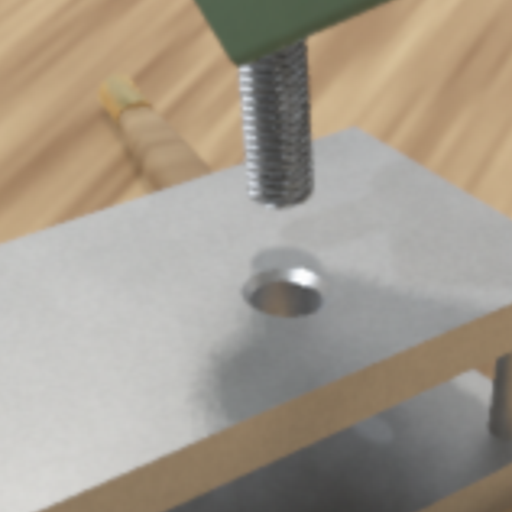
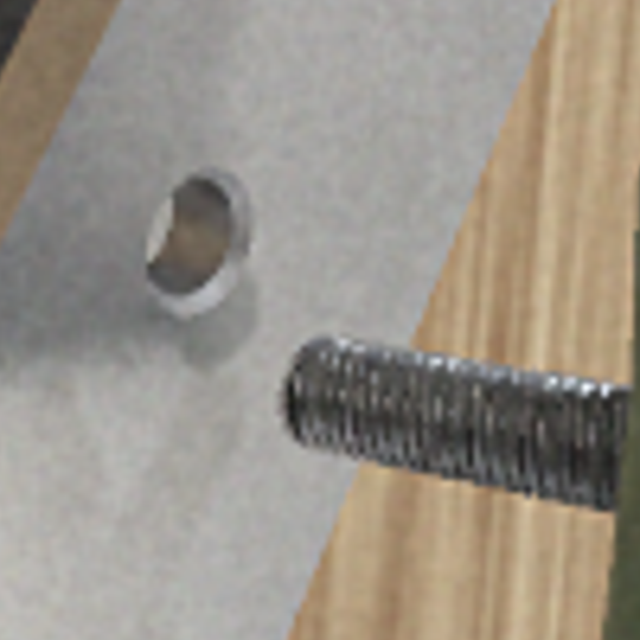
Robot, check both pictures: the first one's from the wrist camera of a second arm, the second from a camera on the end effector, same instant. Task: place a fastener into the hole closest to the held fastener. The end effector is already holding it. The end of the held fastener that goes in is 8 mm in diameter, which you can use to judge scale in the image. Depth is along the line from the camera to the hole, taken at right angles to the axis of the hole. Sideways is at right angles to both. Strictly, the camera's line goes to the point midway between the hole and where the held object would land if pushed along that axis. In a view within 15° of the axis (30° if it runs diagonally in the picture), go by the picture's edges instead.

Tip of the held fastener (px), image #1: [281, 191]
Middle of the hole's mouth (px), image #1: [287, 292]
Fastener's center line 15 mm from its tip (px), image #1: [274, 81]
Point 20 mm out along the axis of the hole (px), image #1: [295, 136]
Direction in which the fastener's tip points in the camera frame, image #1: [-0.01, 0.83, 0.56]
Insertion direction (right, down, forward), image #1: [-0.10, 0.88, 0.47]
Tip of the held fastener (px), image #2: [313, 391]
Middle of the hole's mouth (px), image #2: [201, 241]
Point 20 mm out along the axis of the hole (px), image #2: [428, 317]
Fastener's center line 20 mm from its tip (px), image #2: [561, 438]
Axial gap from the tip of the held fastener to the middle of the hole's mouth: 0.71 cm
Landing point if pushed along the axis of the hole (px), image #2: [238, 363]
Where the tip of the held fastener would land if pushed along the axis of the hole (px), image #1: [278, 244]
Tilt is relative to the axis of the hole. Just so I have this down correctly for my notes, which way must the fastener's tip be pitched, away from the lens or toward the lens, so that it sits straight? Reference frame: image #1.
Toward
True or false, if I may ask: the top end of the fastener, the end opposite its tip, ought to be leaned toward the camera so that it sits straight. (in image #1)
False
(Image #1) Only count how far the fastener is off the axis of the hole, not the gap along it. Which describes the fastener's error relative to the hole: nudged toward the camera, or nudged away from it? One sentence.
It's nudged away from the camera.
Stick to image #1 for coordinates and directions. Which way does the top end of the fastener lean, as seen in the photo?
Left
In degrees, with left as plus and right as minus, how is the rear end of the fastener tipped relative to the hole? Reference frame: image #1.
+5°
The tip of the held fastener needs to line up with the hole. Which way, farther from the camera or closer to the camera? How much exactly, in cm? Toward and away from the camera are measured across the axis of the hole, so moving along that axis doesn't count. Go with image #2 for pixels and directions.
Closer, 0.82 cm
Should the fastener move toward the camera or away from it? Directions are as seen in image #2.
toward
